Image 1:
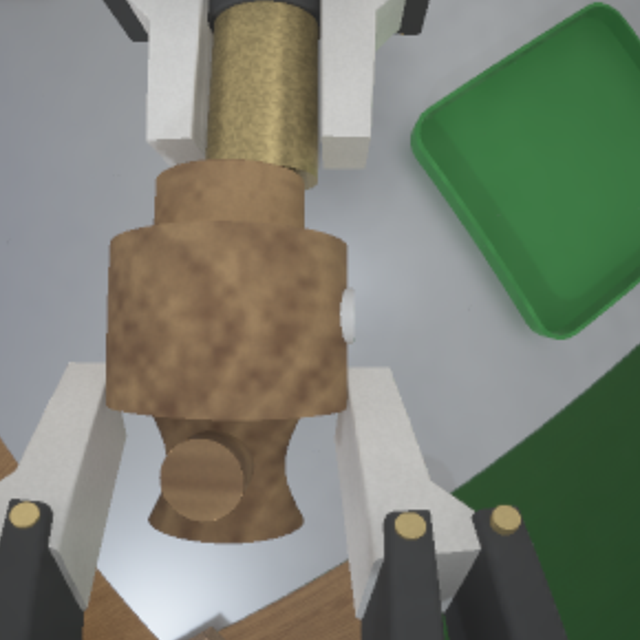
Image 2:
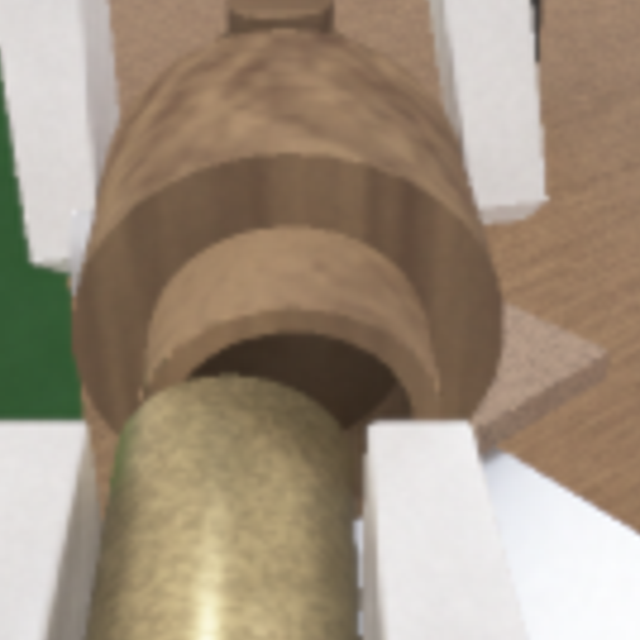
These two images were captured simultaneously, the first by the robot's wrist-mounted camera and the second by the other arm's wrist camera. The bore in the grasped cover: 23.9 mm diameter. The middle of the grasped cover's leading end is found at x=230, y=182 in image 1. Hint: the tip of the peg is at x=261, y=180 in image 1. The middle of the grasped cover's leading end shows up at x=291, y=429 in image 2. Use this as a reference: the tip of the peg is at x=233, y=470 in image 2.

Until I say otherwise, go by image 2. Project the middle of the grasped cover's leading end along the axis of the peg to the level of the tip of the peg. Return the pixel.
x=291, y=439
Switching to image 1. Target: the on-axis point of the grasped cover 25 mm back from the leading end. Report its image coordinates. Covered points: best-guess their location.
x=227, y=307
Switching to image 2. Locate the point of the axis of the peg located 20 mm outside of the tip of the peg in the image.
x=240, y=350
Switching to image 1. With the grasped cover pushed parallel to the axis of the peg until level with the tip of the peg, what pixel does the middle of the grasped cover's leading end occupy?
x=230, y=175
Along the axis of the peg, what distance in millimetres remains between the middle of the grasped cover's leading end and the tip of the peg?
1.5 mm
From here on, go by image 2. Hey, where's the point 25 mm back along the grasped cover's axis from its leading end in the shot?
x=286, y=283
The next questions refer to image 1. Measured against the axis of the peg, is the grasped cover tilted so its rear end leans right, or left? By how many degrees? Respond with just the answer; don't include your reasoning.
1.1 degrees right
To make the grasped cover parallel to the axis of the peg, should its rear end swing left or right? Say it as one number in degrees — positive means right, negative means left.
-1.1
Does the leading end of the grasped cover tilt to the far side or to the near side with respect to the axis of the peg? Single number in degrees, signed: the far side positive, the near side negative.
1.9
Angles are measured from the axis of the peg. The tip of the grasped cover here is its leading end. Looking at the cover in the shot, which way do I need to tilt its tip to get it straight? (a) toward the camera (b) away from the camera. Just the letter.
a
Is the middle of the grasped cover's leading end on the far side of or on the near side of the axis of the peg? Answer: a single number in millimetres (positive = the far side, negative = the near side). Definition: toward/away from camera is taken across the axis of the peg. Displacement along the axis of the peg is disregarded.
-3.0
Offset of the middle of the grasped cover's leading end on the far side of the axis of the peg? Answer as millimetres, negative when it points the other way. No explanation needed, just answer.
-3.0
